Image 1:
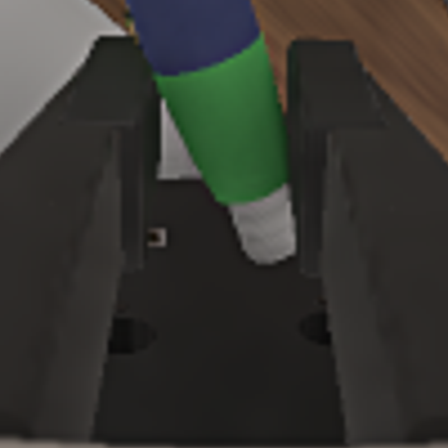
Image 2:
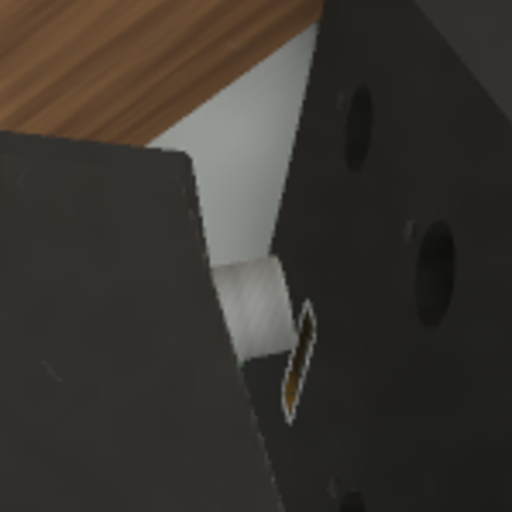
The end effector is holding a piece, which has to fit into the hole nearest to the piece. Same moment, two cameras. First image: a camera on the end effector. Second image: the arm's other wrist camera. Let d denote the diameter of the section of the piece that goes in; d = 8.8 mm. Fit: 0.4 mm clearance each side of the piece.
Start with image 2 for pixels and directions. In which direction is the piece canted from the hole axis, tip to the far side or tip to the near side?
Near side

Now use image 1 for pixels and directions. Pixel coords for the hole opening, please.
(332, 328)

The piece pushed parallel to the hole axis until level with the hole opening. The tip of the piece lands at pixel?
(273, 307)

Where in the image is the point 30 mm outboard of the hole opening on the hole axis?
(344, 133)

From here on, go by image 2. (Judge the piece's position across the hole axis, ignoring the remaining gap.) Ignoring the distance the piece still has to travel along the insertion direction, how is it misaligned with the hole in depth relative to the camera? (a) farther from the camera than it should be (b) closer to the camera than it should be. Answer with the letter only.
a

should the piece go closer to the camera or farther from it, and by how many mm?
closer to the camera, 9.3 mm

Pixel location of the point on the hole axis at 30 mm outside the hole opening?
(83, 242)

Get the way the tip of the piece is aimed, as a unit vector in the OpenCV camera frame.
[0.98, -0.20, -0.05]

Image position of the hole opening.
(434, 274)

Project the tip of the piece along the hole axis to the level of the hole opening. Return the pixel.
(395, 309)

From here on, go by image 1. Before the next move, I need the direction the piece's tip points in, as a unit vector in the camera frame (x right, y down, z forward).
[0.32, 0.90, 0.31]

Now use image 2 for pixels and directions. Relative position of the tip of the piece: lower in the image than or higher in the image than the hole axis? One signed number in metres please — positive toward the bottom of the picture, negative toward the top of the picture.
+0.0034

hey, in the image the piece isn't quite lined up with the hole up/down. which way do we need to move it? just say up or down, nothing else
up

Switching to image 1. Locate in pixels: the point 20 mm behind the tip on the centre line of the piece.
(231, 123)

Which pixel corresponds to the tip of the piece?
(276, 245)

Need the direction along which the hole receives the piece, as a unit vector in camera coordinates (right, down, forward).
[-0.01, 0.96, 0.29]

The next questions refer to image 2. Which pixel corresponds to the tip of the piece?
(285, 301)

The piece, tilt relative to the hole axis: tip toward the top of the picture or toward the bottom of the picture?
Up

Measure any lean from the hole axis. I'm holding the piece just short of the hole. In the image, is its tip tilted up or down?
Up
